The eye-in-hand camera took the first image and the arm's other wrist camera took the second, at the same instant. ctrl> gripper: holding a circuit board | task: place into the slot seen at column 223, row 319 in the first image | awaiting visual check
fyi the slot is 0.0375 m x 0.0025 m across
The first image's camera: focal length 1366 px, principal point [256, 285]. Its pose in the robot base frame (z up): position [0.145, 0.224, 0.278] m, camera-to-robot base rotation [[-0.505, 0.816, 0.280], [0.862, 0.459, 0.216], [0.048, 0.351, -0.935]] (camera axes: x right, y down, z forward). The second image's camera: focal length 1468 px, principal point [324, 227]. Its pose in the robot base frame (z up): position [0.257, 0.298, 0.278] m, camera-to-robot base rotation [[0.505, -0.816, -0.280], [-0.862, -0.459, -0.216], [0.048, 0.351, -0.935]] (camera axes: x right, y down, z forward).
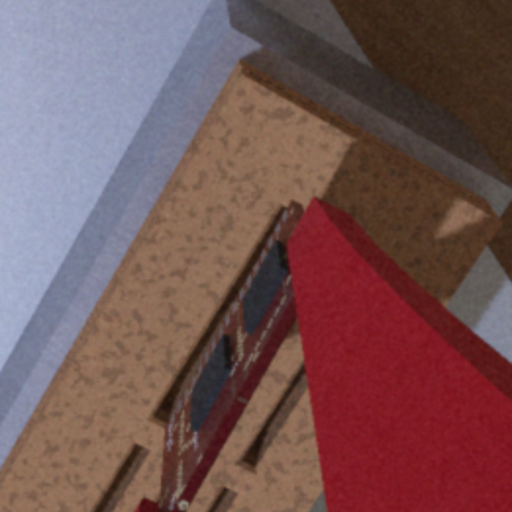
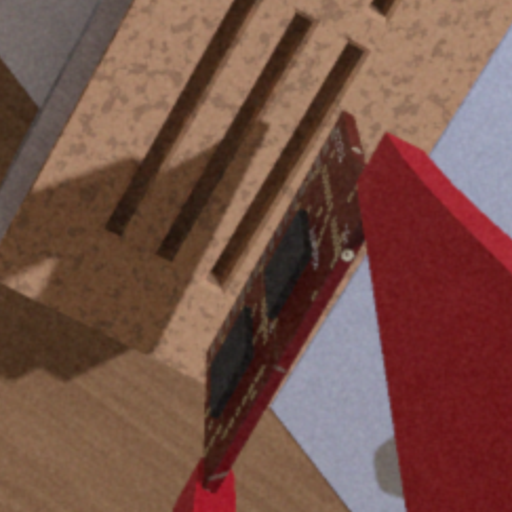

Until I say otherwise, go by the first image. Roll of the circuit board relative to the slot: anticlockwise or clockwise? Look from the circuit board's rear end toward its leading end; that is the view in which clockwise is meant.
anticlockwise
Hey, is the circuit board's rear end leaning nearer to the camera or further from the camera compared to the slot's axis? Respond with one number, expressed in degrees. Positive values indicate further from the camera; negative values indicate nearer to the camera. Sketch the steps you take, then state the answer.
Leading end at [231, 318]
30 mm back along its center line: [236, 404]
If it were straight, that would be at [240, 416]
The difference has a component of 12.1 px nearer to the camera
At about 7.94 px/mm, that's 12.1 / 7.94 = 1.5 mm
Its rear end leans asin(1.5 / 30) = 3° that way, so its leading end points further from the camera
So: -3
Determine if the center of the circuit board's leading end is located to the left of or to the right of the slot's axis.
right
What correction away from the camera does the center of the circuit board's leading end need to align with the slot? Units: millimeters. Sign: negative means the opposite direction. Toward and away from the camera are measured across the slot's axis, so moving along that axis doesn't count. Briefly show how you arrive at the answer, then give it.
The first image: leading end at [231, 318], slot at [223, 319]
The second image: leading end at [277, 236], slot at [282, 170]
Let g be the gap along the axis, d the offset away from the first image's camera, and s the offset to the right in the first image
s ≈ 1.2 mm
In the first image it looks 0.0 mm out along the axis: 0.37 g + 0.93 d - 0.01 s = 0.0
In the second image it looks 8.2 mm out along the axis: 0.31 g - 0.95 d + 0.01 s = 8.2
Solving: g = 11.9 mm, d = -4.7 mm
So: 4.7
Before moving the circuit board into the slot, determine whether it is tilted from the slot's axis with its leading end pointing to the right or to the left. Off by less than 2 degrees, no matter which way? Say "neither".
neither
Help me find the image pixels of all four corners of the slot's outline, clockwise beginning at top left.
[282, 206], [298, 215], [167, 425], [152, 418]
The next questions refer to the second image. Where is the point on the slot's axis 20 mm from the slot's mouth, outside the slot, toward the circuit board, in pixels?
[286, 223]
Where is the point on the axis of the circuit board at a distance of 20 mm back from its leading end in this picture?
[283, 309]
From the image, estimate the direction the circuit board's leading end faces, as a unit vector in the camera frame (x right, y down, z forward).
[-0.06, -0.40, 0.92]
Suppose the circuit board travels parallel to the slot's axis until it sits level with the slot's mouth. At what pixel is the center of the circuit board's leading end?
[276, 205]
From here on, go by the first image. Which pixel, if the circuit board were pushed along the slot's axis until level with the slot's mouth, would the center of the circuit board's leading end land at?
[229, 287]
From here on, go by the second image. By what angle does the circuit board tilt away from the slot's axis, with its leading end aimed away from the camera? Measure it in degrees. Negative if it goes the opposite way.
-3
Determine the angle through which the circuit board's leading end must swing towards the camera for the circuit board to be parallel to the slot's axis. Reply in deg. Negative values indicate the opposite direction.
-3
